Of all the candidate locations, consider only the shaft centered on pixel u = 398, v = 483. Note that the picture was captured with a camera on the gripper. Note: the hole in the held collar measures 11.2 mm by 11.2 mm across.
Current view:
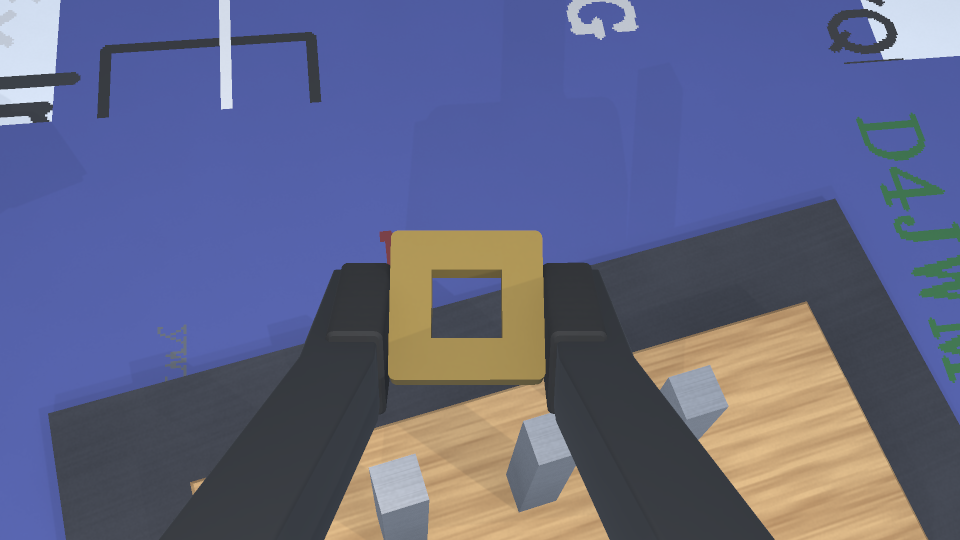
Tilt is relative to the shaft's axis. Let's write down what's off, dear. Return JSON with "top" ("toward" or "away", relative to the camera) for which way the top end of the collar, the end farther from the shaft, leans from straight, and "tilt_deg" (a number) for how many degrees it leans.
{"top": "toward", "tilt_deg": 9}
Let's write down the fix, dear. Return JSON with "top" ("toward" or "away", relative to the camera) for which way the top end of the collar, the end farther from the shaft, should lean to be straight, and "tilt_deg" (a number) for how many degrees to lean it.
{"top": "away", "tilt_deg": 9}
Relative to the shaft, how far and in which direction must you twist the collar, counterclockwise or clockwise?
Twist it 17° counterclockwise.
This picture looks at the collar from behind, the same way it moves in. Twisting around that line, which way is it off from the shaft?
Clockwise.
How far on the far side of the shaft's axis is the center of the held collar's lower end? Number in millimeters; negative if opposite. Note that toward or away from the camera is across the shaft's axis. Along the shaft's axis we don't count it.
14
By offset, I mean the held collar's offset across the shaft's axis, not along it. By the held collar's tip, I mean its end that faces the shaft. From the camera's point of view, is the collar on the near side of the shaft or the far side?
The far side.
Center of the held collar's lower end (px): x=466, y=310
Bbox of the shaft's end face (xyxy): [368, 453, 429, 514]
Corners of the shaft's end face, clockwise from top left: x=368, y=467, x=415, y=453, x=429, y=499, x=381, y=514
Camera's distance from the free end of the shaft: 21.1 cm
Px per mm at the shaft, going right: 4.8
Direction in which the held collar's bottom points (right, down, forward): [-0.01, 0.29, 0.96]
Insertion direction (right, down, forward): [-0.06, 0.44, 0.90]
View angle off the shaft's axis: 14°
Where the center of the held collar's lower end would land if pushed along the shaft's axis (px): x=454, y=422
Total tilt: 10°
